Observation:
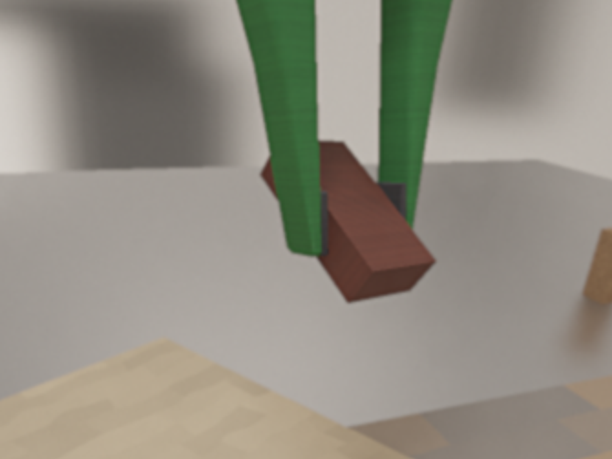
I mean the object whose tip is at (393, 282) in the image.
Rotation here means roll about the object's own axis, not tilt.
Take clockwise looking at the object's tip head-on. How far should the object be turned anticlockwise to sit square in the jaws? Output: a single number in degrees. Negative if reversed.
+5
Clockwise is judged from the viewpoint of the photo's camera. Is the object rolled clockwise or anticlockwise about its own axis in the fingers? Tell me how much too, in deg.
clockwise, 5 deg
